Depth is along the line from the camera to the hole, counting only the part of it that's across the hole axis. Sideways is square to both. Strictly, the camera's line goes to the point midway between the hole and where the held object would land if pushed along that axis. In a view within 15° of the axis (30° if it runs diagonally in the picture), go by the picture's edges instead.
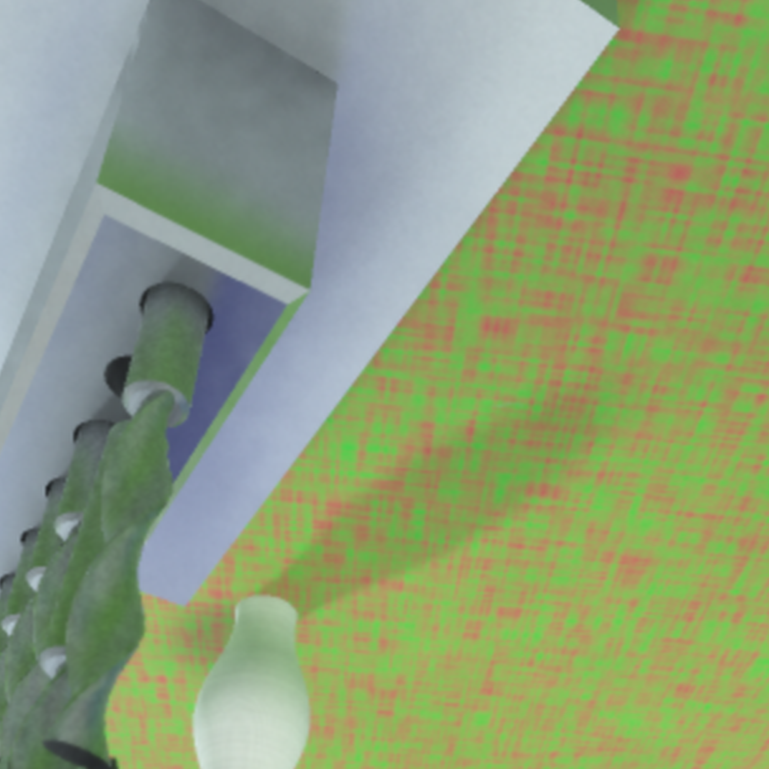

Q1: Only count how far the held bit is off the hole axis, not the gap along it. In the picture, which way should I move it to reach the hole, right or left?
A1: left
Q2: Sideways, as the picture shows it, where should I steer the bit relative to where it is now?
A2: Further left
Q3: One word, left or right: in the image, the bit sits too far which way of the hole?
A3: right
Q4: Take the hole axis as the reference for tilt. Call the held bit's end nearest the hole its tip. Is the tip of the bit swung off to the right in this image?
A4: Yes.
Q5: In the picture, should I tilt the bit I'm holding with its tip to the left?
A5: Yes
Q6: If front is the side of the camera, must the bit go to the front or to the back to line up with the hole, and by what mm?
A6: To the front, 0.8 mm.
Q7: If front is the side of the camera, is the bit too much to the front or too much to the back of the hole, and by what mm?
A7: Too much to the back, 0.8 mm.
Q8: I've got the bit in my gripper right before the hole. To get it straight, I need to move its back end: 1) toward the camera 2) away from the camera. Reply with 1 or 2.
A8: 2
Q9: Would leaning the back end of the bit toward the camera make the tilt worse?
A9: Yes
